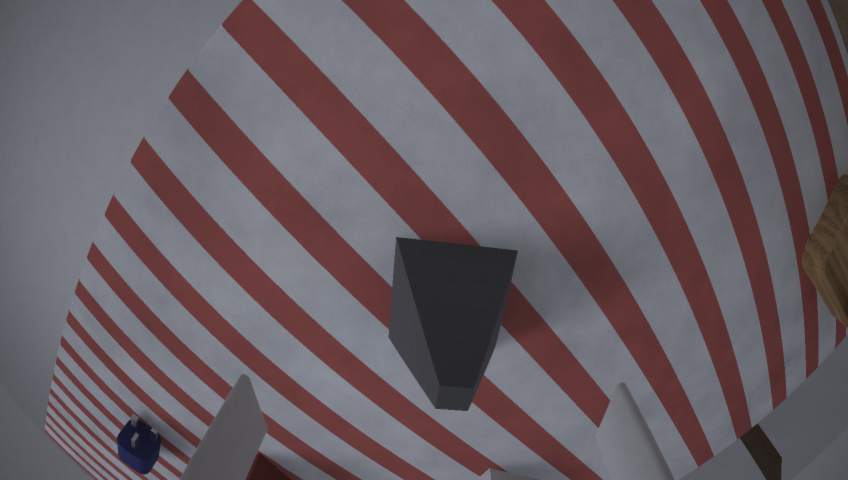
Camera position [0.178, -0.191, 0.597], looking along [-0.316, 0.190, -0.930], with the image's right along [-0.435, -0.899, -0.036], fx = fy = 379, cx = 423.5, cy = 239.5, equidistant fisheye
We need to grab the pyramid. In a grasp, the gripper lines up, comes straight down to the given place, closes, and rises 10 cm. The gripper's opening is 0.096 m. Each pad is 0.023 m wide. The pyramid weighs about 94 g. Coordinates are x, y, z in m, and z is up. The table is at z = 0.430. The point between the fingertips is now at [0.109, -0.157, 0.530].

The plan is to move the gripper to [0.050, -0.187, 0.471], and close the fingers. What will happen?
A finger hits the pyramid on the way in.

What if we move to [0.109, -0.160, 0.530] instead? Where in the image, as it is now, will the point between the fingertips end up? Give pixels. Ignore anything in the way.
[442, 417]

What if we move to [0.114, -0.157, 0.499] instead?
[426, 337]

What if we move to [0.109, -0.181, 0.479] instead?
[496, 291]

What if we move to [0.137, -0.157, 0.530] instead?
[377, 342]

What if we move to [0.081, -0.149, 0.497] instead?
[445, 403]

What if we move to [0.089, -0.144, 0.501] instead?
[424, 404]
